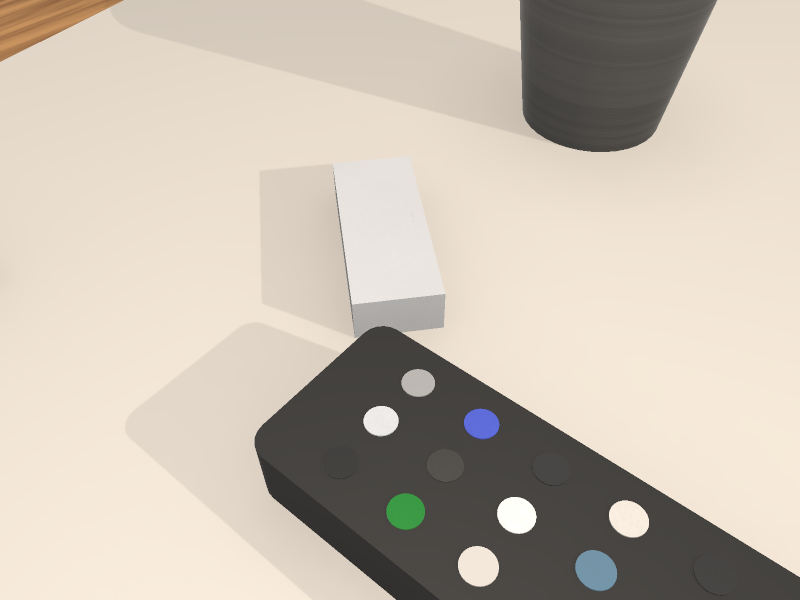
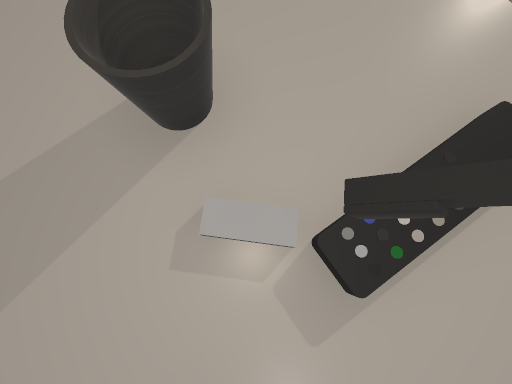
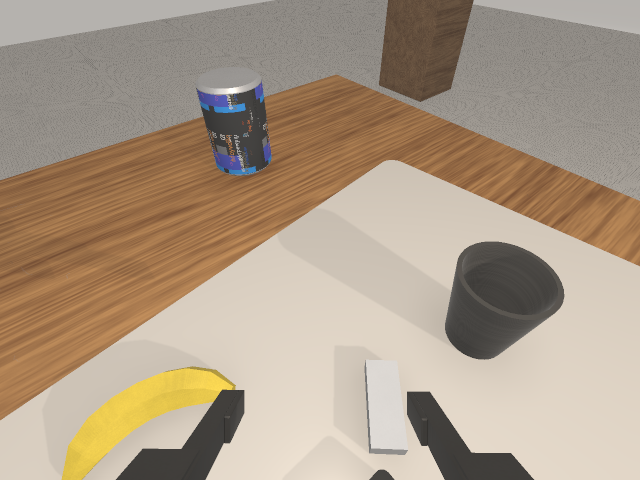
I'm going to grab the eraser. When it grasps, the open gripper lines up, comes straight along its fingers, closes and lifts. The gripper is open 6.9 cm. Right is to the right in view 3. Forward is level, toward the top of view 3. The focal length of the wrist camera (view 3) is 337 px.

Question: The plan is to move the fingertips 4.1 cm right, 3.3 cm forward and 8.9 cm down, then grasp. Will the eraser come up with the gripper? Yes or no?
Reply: Yes

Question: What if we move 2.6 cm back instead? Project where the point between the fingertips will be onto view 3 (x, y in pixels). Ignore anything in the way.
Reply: [326, 475]

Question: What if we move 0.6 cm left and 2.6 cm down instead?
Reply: [313, 421]

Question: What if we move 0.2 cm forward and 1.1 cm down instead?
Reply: [325, 407]

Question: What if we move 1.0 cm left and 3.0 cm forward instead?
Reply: [304, 337]

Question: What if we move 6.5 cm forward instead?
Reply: [324, 280]

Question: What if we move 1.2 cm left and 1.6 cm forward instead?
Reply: [299, 365]

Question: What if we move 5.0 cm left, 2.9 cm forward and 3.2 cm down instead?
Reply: [235, 368]

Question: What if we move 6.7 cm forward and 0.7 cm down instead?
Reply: [324, 285]
